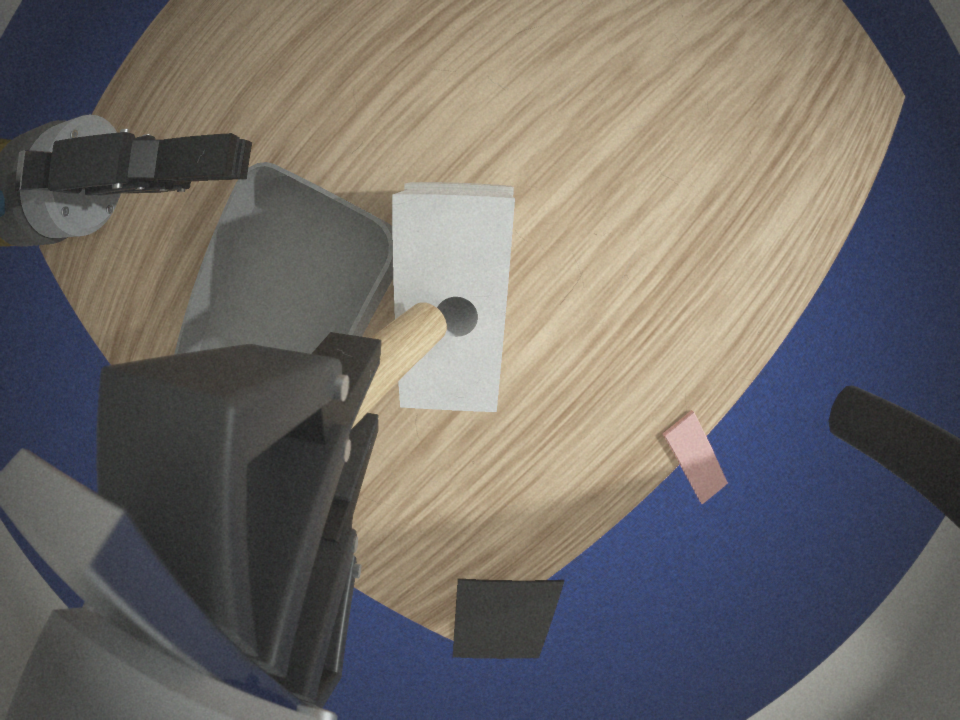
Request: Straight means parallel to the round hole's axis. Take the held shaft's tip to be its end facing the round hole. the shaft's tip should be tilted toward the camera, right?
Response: no
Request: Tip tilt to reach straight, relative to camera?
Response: 10° away from the camera.
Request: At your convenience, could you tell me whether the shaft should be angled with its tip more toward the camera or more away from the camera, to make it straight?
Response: Away
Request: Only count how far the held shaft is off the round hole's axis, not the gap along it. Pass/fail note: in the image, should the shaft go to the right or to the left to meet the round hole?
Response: To the right
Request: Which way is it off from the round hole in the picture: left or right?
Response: Left
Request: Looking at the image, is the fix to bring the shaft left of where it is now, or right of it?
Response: The fix is to bring it right.
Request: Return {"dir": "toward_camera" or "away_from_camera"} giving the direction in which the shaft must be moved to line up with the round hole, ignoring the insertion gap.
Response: {"dir": "toward_camera"}
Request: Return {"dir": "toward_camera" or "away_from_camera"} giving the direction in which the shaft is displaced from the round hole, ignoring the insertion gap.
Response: {"dir": "away_from_camera"}
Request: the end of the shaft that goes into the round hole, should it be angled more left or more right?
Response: left
